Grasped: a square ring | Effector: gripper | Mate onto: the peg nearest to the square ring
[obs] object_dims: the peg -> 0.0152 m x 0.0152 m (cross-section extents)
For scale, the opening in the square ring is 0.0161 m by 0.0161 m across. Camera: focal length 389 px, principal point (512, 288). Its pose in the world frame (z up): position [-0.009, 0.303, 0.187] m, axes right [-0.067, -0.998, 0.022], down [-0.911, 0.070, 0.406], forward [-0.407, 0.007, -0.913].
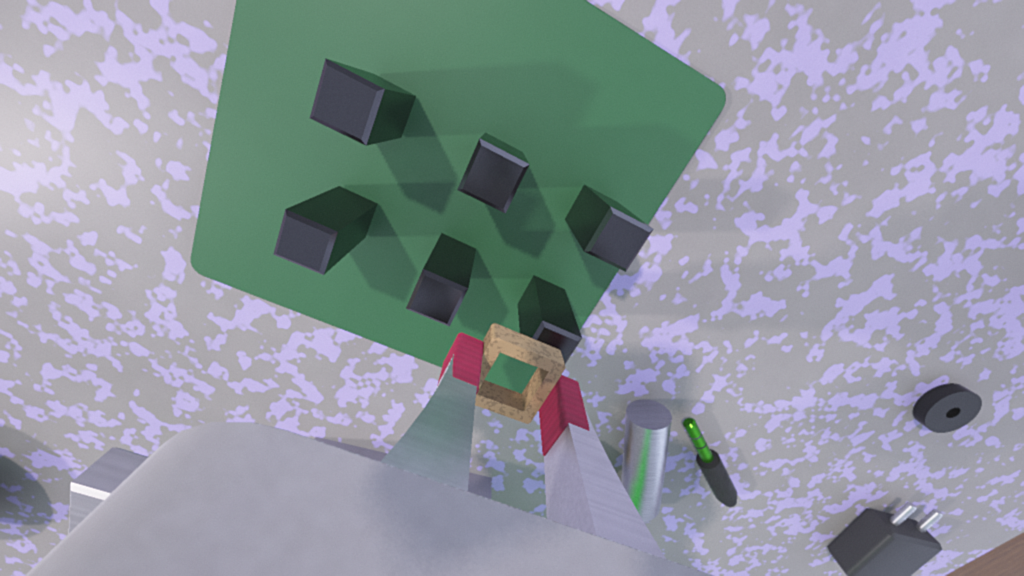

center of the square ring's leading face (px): (510, 366)
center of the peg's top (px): (552, 349)
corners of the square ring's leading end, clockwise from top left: (493, 321), (562, 350), (526, 406), (460, 382)
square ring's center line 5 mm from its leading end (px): (511, 375)
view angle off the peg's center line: 34 deg
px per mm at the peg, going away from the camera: 2.5
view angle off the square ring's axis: 35 deg
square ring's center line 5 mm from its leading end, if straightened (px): (511, 376)
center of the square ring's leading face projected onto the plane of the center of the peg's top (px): (510, 352)

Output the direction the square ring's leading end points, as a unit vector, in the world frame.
[-0.02, 0.04, -1.00]

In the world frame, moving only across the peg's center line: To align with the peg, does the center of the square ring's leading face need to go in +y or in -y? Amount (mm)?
-y, 14 mm

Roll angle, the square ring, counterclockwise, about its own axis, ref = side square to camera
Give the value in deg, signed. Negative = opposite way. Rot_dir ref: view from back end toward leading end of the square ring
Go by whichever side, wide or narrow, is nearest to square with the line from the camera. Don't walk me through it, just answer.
-31

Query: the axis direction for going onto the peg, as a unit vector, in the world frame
[0.00, 0.00, -1.00]

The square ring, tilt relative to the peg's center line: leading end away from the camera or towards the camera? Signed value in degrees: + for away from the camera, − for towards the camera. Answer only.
1

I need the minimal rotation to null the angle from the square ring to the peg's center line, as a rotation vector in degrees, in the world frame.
[-2, -1, 0]

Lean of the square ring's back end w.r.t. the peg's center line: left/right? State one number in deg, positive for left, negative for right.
-2
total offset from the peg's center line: 14 mm
